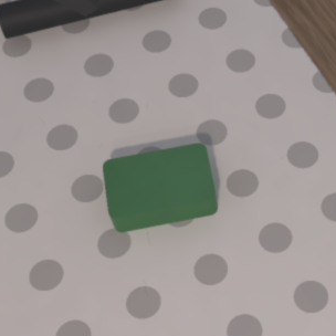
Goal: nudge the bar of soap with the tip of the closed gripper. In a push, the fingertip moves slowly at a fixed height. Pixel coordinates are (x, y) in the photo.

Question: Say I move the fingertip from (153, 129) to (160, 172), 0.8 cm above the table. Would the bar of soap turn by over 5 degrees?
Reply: No.
